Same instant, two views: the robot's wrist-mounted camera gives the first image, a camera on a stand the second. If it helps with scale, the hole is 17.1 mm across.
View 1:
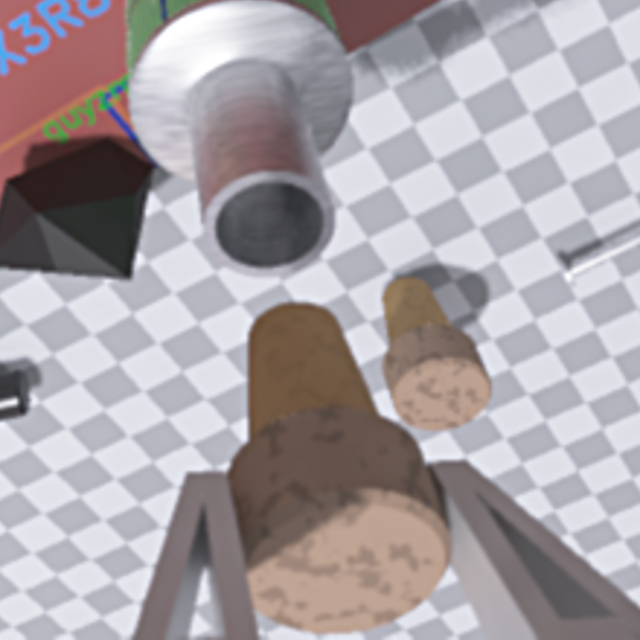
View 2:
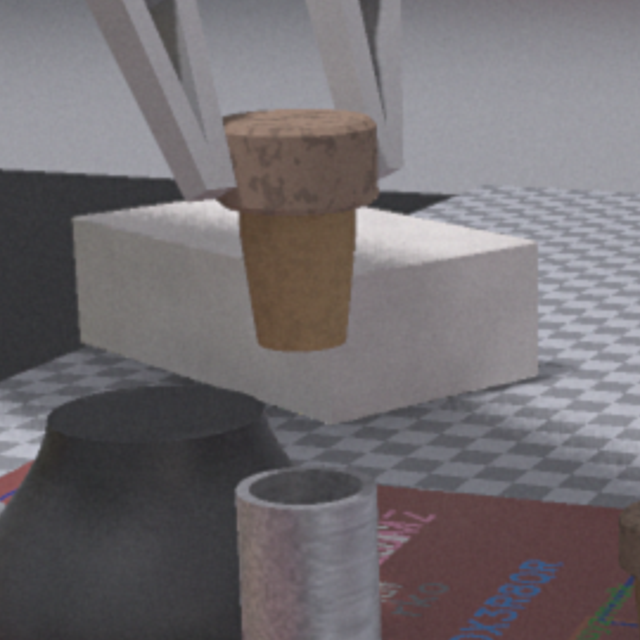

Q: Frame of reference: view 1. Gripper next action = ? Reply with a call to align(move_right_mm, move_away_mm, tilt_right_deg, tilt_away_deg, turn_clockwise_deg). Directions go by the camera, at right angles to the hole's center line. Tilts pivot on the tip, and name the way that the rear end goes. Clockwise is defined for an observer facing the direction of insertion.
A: align(-0.1, -0.1, 0, 0, 0)
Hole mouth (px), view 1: (269, 226)
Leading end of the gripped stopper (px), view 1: (294, 337)
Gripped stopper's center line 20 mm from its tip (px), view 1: (322, 469)
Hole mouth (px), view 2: (306, 486)
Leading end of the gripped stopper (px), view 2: (302, 341)
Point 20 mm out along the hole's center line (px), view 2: (301, 355)
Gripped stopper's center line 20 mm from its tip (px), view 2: (297, 204)
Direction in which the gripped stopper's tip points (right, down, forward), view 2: [0.00, 0.96, 0.27]
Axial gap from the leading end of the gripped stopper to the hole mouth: 22.2 mm
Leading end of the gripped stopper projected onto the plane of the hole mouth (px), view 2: (307, 486)
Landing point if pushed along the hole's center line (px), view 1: (270, 226)
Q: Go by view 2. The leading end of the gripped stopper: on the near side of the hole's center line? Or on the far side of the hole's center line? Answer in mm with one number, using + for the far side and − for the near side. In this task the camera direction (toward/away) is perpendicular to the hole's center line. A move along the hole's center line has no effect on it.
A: -0.1
